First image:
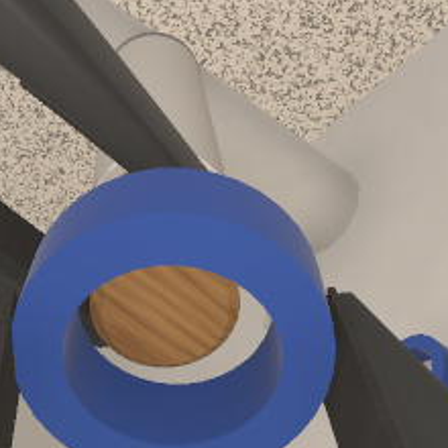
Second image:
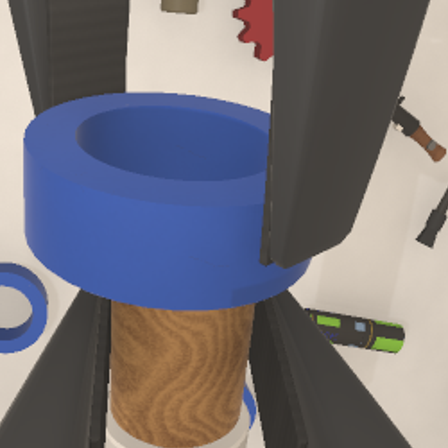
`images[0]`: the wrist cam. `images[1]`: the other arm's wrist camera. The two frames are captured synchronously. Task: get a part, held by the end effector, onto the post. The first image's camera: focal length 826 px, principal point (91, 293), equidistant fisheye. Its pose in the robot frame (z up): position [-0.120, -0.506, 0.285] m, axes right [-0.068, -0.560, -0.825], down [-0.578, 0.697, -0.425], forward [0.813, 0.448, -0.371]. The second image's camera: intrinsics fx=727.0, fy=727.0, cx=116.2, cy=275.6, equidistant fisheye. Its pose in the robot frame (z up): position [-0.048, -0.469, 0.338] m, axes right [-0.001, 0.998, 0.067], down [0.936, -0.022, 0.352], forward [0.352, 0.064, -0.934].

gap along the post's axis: 2.0 mm
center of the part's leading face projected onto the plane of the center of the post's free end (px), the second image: (168, 240)
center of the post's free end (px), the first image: (165, 312)
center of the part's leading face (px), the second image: (169, 229)
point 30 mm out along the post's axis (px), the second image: (196, 65)
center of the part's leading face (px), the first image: (175, 304)
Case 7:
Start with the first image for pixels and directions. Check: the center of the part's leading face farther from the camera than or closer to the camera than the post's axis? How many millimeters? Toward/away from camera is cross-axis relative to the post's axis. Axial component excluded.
2.7 mm closer
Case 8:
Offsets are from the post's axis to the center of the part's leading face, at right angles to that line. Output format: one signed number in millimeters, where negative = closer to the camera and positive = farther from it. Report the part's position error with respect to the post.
-2.7
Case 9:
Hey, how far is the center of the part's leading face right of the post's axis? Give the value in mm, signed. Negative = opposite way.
1.7
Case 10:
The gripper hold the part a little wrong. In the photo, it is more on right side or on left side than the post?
Right side
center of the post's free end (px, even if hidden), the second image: (186, 239)
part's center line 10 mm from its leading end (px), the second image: (174, 175)
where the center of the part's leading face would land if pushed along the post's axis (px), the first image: (174, 298)
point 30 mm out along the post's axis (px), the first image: (169, 427)
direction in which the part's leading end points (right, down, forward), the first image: [0.12, -0.51, 0.85]
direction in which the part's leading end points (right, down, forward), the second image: [-0.05, 0.85, 0.53]
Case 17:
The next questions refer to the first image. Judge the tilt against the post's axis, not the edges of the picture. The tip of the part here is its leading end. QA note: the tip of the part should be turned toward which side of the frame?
Left
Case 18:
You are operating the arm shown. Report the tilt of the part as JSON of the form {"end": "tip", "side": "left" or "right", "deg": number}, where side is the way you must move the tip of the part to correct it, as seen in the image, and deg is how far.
{"end": "tip", "side": "left", "deg": 4}
